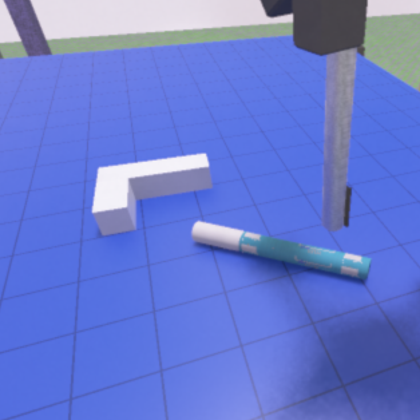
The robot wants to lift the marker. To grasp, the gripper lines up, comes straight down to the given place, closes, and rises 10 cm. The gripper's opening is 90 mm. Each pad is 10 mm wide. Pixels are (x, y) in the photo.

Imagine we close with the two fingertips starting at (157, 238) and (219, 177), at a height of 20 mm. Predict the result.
The fingers miss it, and close on air.
